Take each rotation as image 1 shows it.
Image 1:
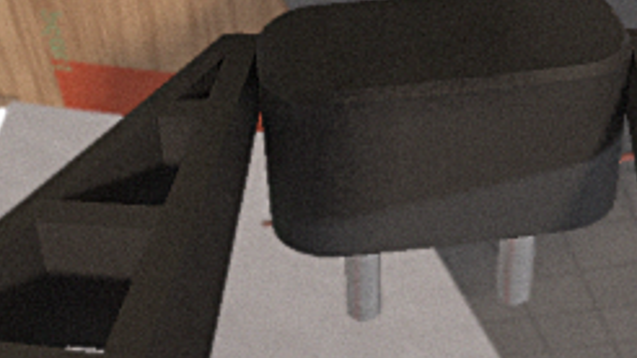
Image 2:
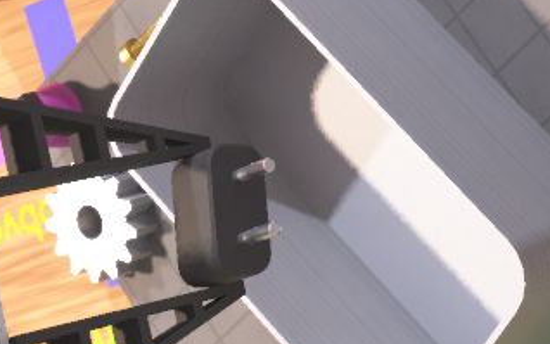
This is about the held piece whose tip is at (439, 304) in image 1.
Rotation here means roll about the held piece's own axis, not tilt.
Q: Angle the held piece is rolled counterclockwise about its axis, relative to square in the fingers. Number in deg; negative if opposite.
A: 10
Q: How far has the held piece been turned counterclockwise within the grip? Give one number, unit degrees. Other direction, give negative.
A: 10
